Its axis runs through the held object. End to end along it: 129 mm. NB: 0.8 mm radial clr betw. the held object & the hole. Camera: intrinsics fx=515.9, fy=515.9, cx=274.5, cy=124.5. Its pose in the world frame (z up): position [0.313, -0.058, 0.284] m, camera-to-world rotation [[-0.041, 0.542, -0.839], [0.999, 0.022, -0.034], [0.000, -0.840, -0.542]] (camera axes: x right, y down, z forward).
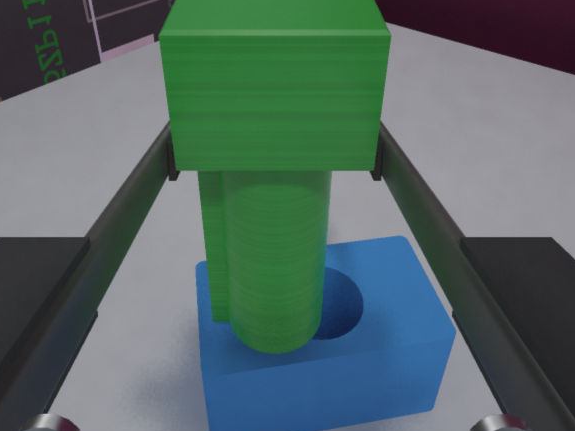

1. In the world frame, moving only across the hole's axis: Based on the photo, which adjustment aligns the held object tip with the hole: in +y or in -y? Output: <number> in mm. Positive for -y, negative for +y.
-18.2
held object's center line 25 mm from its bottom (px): (274, 267)
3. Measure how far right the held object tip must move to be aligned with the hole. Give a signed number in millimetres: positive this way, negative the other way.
17.8
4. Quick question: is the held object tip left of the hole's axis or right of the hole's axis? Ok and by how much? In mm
17.8 mm left
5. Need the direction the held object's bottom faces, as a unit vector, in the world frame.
[0.00, 0.00, -1.00]
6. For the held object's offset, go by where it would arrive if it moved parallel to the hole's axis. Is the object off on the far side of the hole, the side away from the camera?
No
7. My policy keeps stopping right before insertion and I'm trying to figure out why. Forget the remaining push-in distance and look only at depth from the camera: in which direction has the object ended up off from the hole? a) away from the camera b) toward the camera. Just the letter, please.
b
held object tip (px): (274, 311)
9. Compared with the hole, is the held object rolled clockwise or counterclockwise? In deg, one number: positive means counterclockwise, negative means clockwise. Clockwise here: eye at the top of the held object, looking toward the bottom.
-10
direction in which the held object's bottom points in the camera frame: [0.00, 0.84, 0.54]
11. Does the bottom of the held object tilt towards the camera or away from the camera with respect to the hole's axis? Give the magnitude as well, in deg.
0°
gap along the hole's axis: 10.2 mm
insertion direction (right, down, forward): [0.00, 0.84, 0.54]
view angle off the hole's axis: 39°
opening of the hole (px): (318, 300)
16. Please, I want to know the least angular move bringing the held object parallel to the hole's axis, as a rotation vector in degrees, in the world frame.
[0, 0, 0]
